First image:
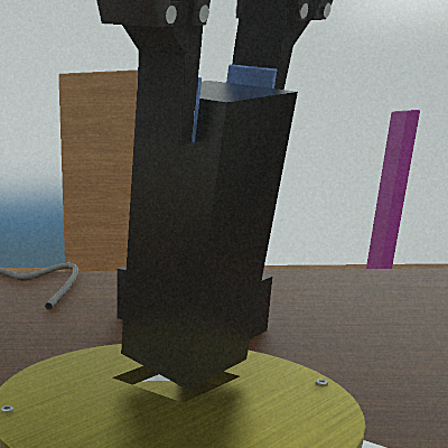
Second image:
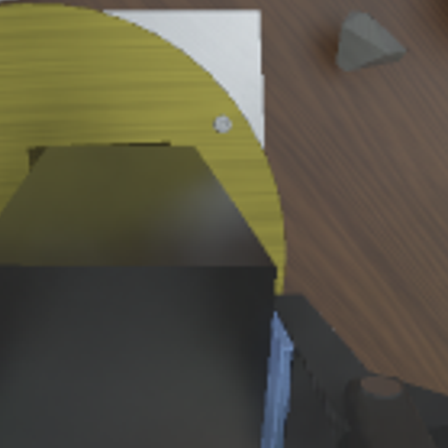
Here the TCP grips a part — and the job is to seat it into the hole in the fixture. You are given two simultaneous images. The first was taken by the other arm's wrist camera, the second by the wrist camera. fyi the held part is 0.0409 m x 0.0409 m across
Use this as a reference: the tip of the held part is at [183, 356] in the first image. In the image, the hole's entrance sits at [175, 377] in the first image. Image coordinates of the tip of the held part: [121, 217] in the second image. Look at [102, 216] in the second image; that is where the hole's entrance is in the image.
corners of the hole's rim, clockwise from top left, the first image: [111, 377], [169, 355], [241, 376], [183, 402]
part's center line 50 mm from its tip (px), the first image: [196, 252]
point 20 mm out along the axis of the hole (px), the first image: [177, 335]
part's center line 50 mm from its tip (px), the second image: [120, 271]
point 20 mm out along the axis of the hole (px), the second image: [107, 221]
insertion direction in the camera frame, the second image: [-0.07, -0.15, 0.99]
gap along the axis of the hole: 0.0089 m
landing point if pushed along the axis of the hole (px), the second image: [118, 215]
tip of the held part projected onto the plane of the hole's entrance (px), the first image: [182, 374]
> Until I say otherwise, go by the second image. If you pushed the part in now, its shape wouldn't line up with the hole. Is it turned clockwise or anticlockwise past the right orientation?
It's turned clockwise past it.
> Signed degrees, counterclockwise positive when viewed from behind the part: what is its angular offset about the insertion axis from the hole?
-2.0
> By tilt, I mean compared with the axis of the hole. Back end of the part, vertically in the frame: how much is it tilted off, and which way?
9.2°, down
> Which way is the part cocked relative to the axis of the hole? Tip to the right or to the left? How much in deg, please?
right, 4.9°
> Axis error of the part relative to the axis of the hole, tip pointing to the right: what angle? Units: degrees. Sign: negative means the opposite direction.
4.9
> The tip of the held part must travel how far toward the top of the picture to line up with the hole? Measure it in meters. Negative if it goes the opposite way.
-0.0001
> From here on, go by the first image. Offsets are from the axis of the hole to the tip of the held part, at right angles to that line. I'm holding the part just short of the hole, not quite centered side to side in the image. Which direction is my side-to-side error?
Rightward.
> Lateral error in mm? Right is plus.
3.0 mm
